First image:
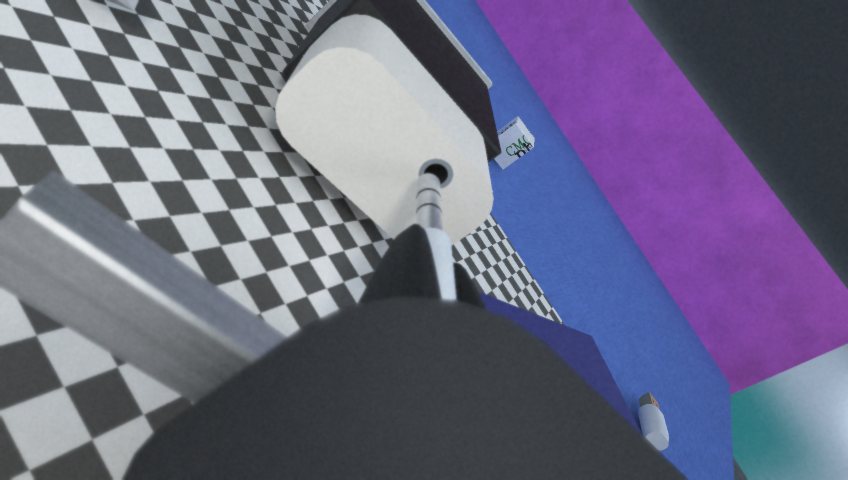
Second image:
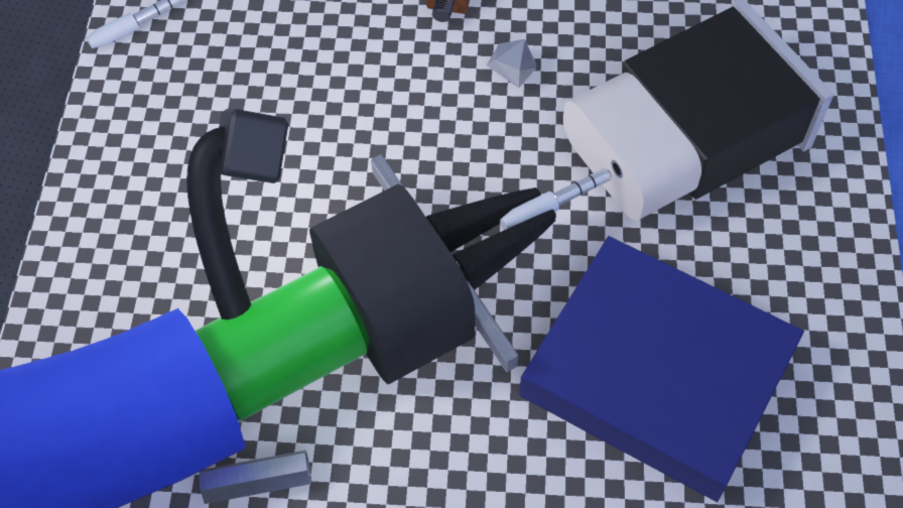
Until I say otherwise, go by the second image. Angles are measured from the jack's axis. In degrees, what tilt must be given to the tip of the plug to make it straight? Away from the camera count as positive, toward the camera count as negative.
-1.9°

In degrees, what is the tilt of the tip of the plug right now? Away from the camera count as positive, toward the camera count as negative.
+1.9°

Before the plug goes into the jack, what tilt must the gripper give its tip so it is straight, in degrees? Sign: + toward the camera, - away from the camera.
+1.9°

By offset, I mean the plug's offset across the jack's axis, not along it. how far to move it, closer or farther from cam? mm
closer, 2 mm

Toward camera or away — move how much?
2 mm toward the camera.

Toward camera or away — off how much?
2 mm away from the camera.
